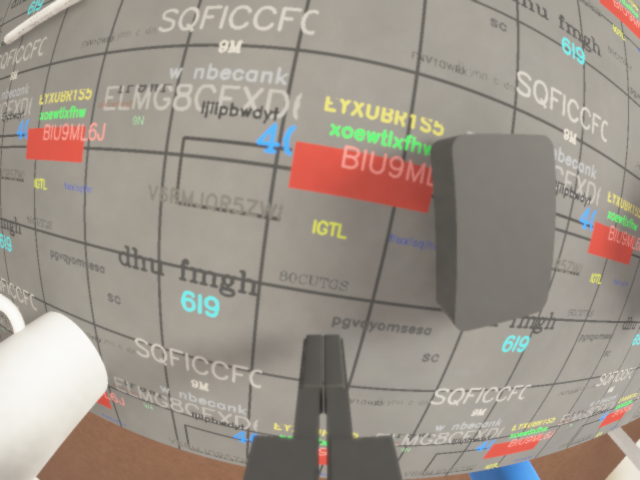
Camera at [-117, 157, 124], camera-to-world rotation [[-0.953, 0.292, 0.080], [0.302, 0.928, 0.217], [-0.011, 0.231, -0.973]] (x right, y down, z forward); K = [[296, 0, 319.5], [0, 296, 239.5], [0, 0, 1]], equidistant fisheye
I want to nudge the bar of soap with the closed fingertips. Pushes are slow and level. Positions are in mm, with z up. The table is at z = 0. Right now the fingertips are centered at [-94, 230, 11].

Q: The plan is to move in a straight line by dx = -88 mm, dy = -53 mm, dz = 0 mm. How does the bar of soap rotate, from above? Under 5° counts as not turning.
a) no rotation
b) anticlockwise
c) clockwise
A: c
